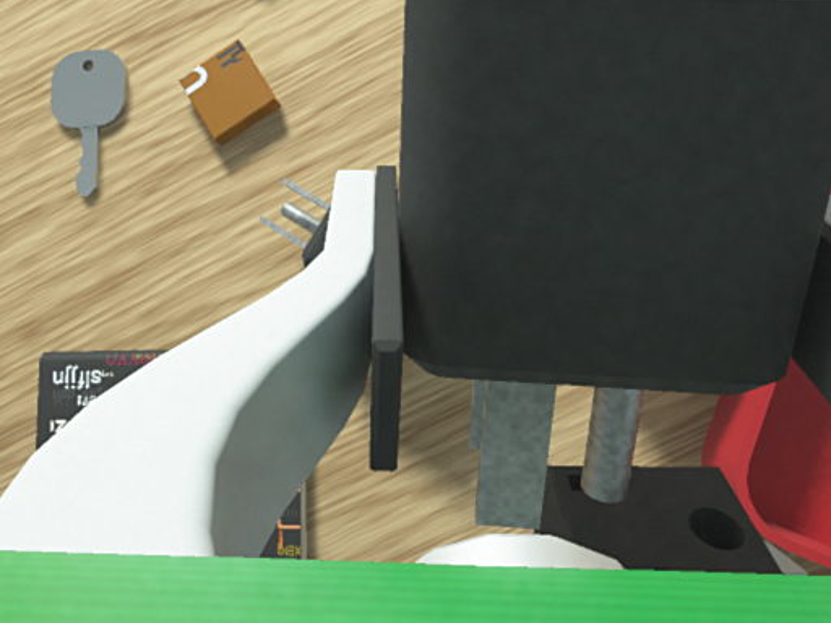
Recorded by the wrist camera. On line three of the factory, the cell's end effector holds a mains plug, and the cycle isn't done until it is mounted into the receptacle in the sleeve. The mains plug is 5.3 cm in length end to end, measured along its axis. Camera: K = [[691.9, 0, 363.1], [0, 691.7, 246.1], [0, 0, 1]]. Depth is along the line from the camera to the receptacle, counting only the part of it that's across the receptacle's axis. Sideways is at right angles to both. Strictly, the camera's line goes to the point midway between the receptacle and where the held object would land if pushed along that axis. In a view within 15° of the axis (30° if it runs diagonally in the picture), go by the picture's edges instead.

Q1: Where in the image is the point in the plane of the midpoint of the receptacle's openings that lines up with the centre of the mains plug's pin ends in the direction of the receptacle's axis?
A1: (542, 514)
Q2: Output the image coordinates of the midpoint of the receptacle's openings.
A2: (663, 527)
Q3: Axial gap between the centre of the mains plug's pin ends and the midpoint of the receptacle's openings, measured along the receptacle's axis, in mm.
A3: 4 mm
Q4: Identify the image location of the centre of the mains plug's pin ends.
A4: (547, 487)
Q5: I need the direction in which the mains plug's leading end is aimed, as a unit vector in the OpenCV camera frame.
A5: [-0.02, 0.94, 0.33]
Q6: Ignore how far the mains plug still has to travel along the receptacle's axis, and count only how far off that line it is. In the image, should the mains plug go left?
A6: No
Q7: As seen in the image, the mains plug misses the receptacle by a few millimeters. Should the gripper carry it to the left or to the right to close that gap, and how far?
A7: To the right, 12 mm
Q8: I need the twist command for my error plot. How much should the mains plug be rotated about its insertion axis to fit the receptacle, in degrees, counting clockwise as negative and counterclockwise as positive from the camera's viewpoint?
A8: 6°
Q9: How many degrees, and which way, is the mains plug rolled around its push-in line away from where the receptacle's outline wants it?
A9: 6° clockwise.
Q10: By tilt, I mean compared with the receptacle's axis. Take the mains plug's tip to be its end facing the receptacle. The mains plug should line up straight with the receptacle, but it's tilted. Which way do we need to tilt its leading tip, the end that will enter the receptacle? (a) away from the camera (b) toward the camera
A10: a
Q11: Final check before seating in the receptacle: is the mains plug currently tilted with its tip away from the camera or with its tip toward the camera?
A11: It is tilted with its tip 8° toward the camera.
